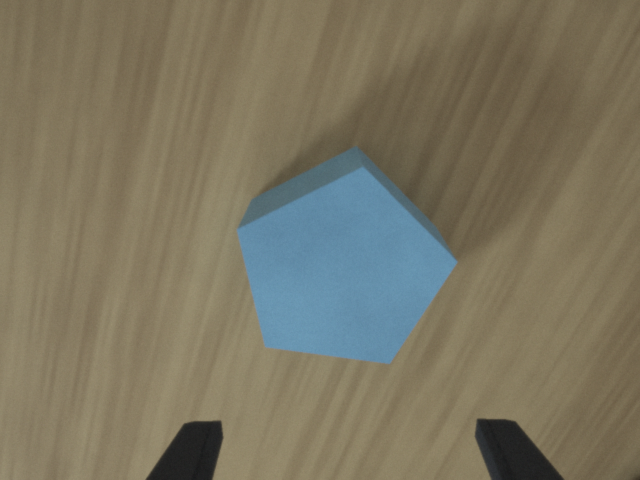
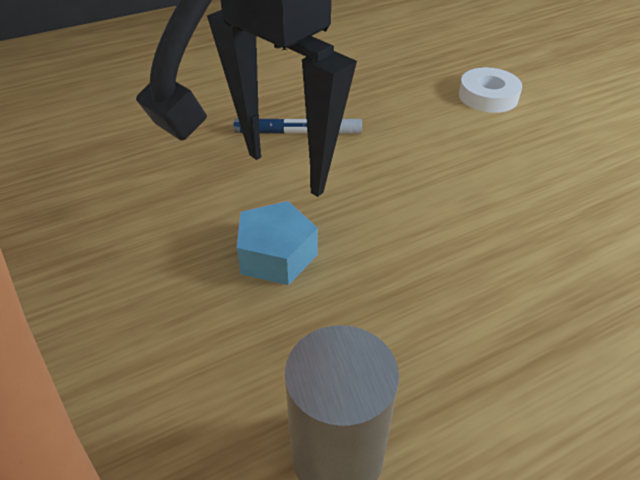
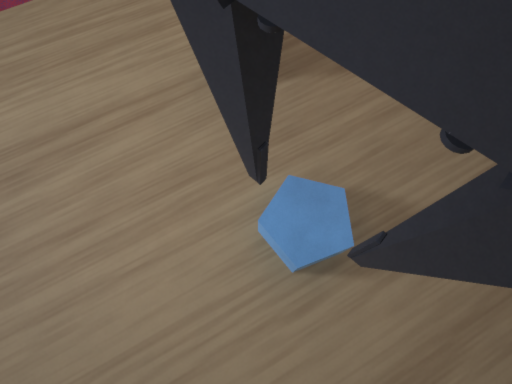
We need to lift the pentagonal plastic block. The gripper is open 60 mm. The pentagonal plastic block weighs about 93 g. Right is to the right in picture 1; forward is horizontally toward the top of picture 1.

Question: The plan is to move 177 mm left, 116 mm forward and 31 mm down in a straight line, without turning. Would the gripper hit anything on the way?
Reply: Yes.
